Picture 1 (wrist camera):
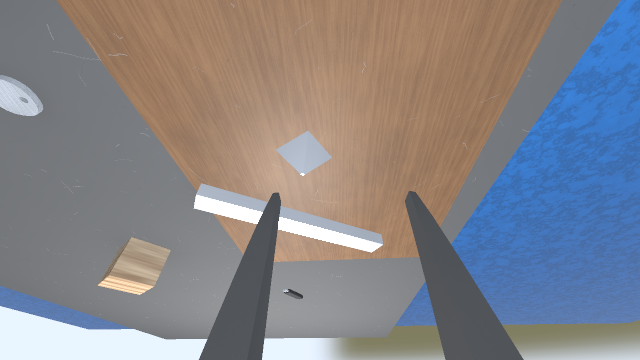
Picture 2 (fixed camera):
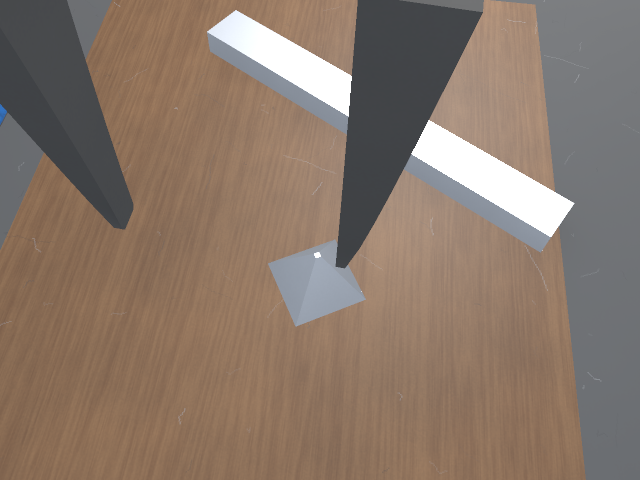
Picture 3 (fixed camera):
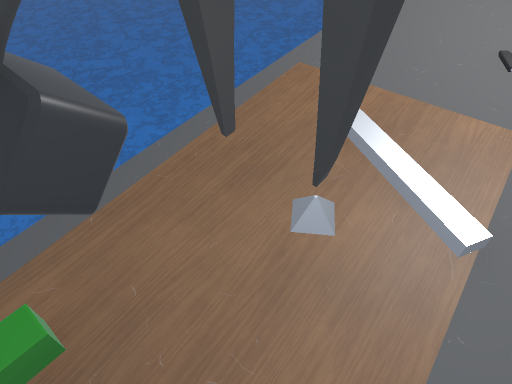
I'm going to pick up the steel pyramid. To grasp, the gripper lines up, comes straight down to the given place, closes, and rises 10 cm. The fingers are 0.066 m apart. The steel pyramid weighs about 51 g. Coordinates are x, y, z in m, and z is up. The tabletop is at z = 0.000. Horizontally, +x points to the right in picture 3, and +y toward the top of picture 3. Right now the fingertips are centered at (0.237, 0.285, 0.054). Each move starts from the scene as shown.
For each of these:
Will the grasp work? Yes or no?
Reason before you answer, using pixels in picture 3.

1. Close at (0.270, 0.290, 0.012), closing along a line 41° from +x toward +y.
Open fingertips: (281, 223) and (347, 175)
Their height above the table: 0.012 m
Way in: clear.
The fingers overlap it by 0.009 m from their tips.
They meet a corner or a slope.
That's too steep for friction to hold.
Answer: No

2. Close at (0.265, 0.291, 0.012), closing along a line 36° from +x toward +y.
Open fingertips: (271, 220) and (344, 177)
Their height above the table: 0.012 m
Way in: clear.
The fingers overlap it by 0.007 m from their tips.
They meet a corner or a slope.
That's too steep for friction to hold.
Answer: No
